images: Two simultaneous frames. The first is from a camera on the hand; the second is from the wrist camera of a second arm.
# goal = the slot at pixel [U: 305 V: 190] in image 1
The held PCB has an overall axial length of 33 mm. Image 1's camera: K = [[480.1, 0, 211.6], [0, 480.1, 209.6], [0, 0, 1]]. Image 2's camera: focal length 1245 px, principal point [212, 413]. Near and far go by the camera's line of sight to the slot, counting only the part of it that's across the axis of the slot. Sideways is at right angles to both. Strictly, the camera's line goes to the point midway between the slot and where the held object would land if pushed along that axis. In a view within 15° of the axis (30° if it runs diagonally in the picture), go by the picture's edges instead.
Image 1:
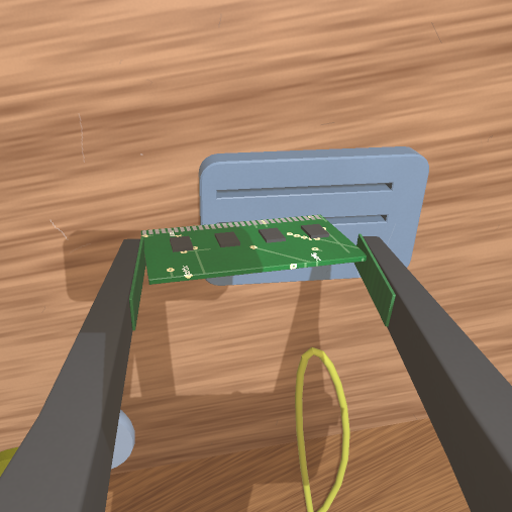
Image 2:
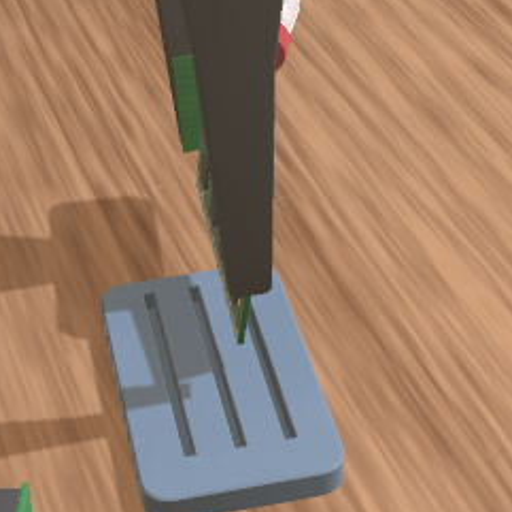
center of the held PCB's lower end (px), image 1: [233, 224]
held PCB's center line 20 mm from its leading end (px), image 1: [250, 249]
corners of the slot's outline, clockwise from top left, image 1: [217, 191], [392, 183], [391, 190], [217, 198]
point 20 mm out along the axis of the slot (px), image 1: [321, 217]
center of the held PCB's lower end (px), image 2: [218, 260]
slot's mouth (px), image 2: [261, 352]
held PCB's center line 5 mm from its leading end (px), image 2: [220, 247]
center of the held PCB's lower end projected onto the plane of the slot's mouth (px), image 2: [219, 291]
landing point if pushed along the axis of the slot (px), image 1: [230, 209]
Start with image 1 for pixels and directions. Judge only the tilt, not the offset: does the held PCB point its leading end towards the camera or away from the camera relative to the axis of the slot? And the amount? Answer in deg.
2° away
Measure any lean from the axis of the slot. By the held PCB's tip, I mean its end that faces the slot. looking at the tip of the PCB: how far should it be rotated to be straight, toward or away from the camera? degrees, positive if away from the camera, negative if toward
-2°
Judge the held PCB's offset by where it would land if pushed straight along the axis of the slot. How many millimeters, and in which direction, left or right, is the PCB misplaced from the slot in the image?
26.8 mm, left
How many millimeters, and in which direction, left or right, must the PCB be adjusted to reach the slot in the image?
26.8 mm, right
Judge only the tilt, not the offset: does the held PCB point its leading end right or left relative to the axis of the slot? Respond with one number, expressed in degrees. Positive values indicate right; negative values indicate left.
-9
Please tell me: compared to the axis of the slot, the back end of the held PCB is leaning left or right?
right
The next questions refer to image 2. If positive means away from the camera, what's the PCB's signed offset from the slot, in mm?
+24.9 mm
